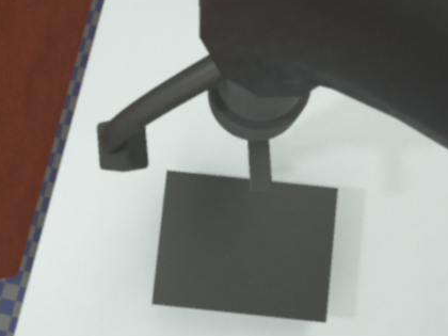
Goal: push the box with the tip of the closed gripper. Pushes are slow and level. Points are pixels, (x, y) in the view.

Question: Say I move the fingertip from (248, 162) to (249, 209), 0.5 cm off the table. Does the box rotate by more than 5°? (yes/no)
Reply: no
